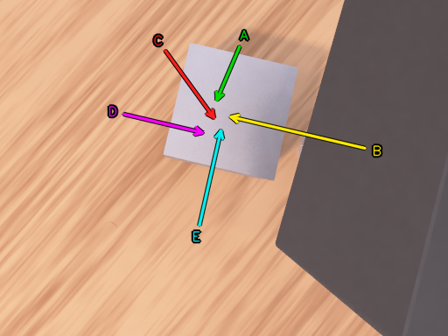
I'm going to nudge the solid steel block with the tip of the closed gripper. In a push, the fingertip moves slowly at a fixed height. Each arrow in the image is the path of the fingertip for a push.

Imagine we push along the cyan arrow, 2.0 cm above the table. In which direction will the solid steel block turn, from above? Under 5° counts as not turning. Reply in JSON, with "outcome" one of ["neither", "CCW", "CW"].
{"outcome": "neither"}
